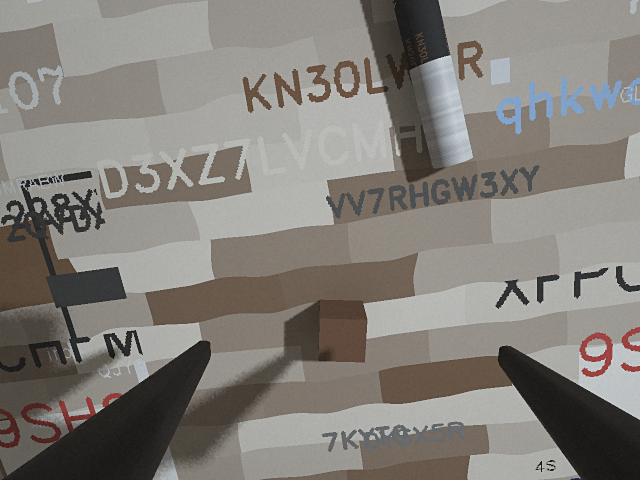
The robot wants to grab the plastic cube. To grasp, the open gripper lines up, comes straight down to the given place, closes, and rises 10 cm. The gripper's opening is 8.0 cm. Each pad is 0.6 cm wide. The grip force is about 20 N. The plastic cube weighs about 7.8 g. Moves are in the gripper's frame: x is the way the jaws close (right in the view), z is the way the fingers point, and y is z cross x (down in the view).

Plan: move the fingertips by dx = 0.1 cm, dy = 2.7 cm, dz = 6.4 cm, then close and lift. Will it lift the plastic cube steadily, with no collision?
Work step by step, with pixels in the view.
Open fingertips: [254, 330] and [431, 333]
Their height above the table: 1.3 cm
Way in: clear.
The fingers overlap it by 0.8 cm from their tips.
Width at the pads: 2.0 cm
Once gripped, the pads press on it head-on.
Weight: about 7.8 g
Center of mass: [341, 329], 0.0 cm horizontally from the middle of where it's gripped
The pads can hold that.
Answer: Yes.

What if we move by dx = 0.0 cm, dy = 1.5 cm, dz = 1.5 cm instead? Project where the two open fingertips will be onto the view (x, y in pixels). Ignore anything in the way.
[226, 365] and [471, 370]

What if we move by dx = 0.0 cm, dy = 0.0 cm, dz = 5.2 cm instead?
[245, 283] and [442, 287]
